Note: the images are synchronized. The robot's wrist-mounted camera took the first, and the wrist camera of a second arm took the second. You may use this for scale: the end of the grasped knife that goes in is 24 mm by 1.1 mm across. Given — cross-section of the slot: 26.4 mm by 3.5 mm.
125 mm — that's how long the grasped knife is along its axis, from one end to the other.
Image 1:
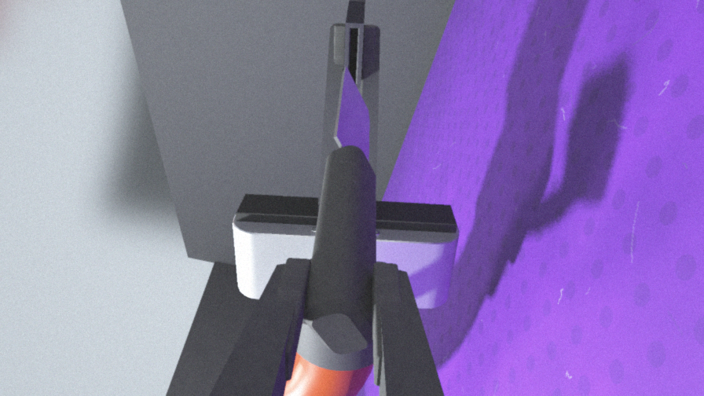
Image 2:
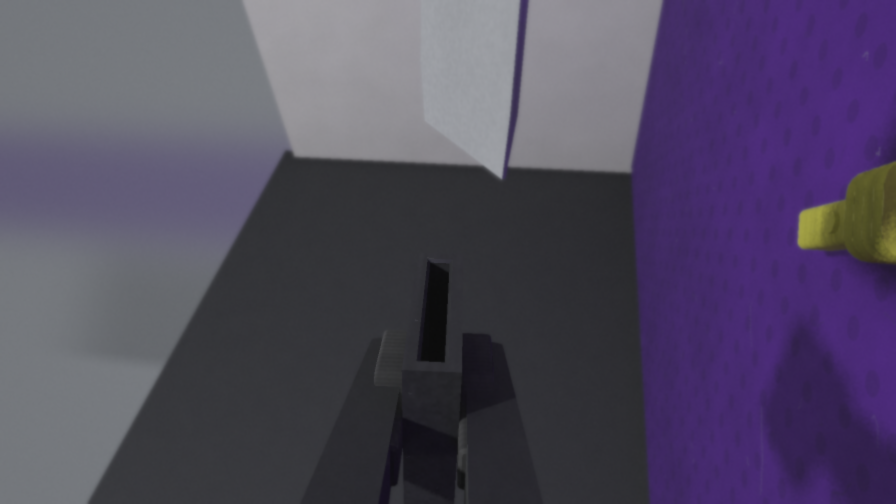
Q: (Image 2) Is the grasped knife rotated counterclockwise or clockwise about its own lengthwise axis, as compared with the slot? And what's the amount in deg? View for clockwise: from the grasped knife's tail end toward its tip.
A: Counterclockwise, 28°
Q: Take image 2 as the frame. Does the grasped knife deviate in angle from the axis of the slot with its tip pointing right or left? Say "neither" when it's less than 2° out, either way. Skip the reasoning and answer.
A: neither
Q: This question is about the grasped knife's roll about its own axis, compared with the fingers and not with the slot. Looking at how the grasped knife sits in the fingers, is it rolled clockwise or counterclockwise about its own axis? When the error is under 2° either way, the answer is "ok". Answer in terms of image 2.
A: Counterclockwise
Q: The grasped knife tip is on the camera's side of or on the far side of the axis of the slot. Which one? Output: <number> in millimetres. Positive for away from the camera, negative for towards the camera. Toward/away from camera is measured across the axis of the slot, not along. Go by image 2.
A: -3.2
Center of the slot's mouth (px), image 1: (353, 57)
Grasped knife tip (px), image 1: (357, 88)
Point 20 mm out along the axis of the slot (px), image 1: (351, 73)
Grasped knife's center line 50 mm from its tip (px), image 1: (352, 150)
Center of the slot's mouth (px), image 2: (436, 304)
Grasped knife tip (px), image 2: (460, 146)
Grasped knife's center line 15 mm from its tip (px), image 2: (466, 27)
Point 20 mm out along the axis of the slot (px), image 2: (439, 192)
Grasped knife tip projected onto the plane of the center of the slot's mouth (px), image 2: (453, 317)
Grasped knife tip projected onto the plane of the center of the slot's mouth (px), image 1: (358, 63)
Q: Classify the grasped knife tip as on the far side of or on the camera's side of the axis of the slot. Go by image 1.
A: Far side
